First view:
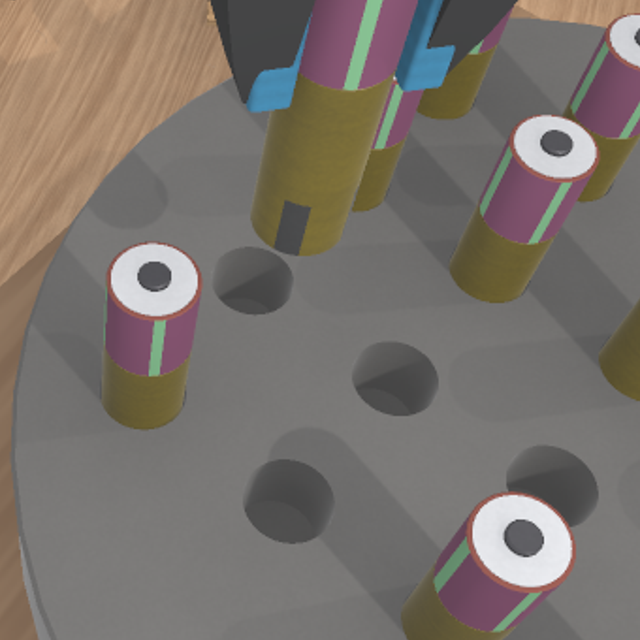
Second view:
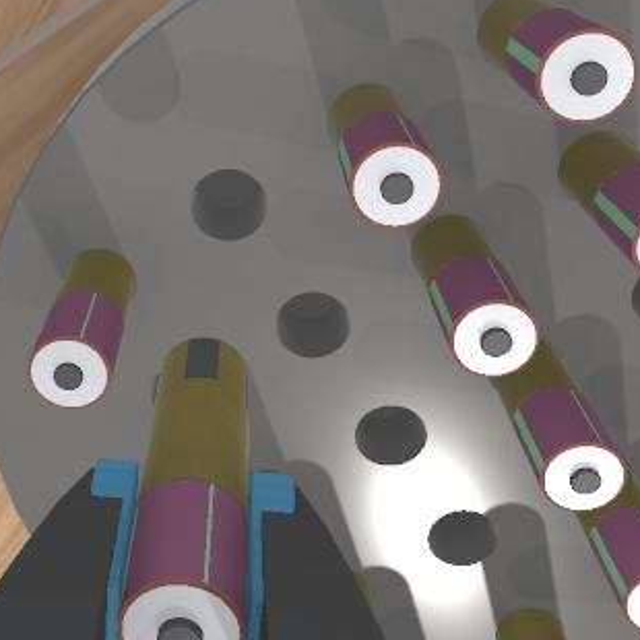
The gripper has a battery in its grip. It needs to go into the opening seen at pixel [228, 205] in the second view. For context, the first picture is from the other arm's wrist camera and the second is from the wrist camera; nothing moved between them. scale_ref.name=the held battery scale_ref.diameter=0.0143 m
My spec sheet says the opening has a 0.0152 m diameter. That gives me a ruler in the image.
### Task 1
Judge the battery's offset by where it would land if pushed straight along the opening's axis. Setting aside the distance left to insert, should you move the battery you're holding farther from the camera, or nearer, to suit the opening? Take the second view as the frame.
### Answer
Nearer
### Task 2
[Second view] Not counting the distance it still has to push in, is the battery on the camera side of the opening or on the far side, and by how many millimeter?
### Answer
On the far side, 15 mm.
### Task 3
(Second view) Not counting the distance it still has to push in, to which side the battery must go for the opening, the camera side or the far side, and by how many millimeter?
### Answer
To the camera side, 15 mm.
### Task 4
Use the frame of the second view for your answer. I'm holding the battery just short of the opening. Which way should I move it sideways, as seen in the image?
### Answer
Right.
